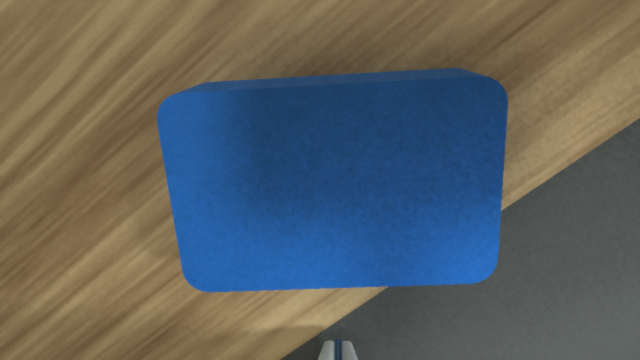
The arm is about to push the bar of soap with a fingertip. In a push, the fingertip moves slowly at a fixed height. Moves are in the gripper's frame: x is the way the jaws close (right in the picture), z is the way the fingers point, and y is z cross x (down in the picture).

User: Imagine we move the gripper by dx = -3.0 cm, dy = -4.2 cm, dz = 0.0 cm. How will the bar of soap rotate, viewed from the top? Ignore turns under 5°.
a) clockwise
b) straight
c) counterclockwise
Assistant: a

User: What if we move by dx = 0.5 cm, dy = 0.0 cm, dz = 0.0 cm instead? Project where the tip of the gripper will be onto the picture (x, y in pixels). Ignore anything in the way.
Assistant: (353, 357)
